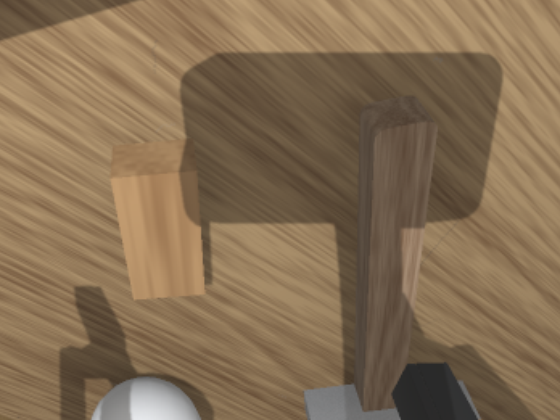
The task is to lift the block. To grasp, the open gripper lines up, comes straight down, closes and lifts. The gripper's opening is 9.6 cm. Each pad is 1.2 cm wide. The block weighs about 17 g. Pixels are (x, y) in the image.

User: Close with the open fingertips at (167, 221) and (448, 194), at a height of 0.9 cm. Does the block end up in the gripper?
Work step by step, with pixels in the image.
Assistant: Way in: a finger hits the block at (168, 249).
Answer: No
